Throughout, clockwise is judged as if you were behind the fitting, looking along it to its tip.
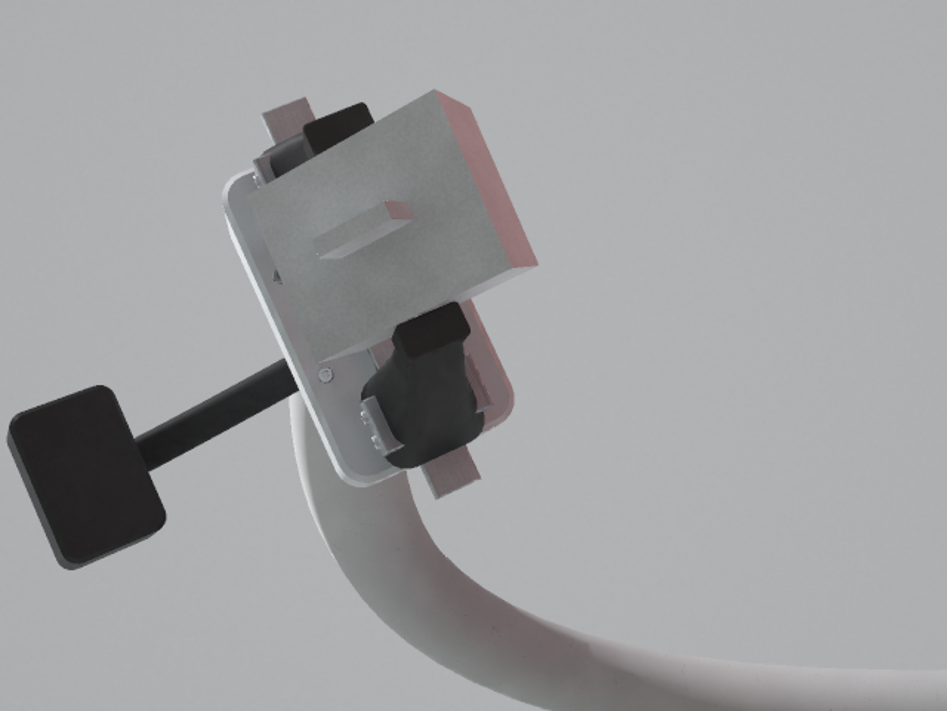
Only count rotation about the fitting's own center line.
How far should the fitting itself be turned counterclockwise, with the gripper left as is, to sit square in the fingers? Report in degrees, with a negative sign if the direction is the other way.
-2
